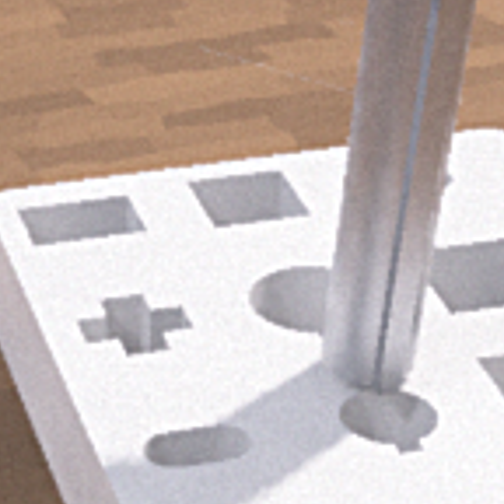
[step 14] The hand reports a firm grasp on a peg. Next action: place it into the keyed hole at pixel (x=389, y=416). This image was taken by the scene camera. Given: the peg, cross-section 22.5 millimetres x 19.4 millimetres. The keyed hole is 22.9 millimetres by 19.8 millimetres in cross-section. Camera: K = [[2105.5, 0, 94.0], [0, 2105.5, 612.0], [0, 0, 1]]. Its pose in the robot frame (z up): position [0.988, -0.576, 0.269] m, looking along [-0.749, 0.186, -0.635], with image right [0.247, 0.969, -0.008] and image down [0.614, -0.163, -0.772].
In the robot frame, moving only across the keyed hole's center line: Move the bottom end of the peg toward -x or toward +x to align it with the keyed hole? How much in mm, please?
+x, 16.7 mm

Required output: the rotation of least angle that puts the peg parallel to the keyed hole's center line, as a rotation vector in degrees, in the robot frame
[2, -3, 0]

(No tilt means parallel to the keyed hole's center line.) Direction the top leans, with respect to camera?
Toward the camera.

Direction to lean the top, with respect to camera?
Away from the camera.

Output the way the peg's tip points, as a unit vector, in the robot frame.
[-0.05, -0.04, -1.00]

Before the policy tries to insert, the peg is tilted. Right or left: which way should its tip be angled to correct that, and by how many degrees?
Right, 3 degrees

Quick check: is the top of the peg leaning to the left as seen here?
No.

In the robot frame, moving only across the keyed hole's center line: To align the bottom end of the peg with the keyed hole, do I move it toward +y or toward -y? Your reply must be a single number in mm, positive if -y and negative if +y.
1.2

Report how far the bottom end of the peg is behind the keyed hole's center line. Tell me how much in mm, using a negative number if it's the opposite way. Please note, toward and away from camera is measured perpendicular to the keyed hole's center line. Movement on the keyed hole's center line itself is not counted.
15.8
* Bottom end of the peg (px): (367, 357)
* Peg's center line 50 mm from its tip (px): (400, 137)
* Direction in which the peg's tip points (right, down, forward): [-0.04, 0.75, 0.66]
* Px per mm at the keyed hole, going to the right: 5.1
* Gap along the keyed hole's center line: 3.2 mm
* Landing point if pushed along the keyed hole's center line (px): (366, 371)
